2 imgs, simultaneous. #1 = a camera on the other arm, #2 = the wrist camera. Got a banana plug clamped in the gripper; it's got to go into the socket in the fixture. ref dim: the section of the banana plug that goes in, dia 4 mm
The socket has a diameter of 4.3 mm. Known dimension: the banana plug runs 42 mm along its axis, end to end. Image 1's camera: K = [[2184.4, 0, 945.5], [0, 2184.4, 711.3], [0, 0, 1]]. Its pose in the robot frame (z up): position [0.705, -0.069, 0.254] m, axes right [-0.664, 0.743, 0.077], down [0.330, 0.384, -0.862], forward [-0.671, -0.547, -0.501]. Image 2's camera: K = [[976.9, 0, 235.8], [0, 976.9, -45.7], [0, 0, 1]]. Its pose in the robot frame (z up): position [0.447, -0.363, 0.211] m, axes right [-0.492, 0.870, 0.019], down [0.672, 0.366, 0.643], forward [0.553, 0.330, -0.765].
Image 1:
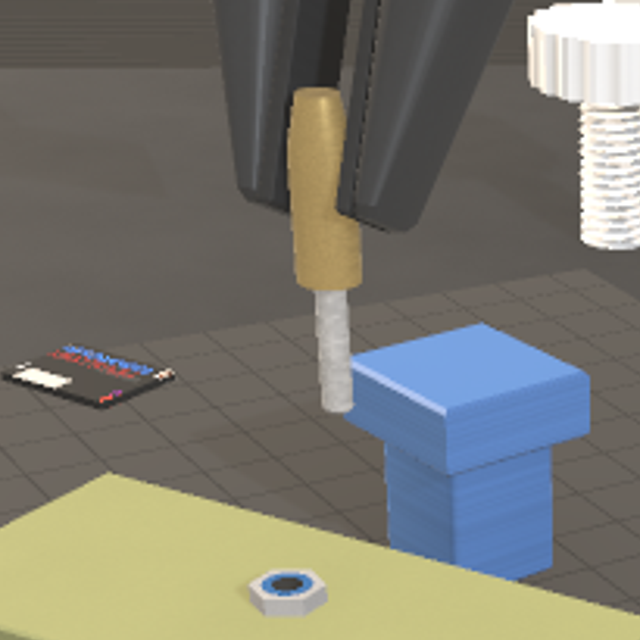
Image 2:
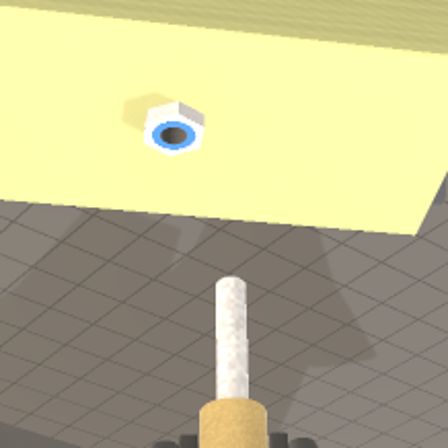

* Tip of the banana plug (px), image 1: (338, 410)
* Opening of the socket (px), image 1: (287, 584)
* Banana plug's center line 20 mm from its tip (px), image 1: (328, 264)
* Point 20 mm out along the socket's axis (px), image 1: (276, 451)
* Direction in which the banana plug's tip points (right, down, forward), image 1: [-0.08, 0.86, 0.50]
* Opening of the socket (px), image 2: (173, 135)
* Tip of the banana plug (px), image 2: (230, 281)
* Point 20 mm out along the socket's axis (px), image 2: (169, 245)
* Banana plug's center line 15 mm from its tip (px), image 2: (232, 389)
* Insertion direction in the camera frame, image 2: [-0.02, -0.64, 0.77]
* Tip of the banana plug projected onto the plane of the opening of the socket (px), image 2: (228, 128)
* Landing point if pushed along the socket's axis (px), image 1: (350, 589)

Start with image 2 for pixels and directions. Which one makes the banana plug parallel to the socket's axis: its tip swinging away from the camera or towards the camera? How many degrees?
0.0 deg

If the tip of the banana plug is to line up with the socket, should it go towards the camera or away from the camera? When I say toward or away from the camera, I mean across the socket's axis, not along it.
Away

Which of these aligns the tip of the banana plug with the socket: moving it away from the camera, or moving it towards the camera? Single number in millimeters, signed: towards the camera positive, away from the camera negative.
-2

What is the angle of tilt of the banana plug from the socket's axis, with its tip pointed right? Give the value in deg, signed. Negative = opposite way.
0.0

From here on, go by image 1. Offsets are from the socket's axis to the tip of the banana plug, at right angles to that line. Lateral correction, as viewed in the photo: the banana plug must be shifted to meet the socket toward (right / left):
Left

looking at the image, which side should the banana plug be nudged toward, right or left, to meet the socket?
left

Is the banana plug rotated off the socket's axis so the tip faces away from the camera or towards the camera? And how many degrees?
0.0 deg
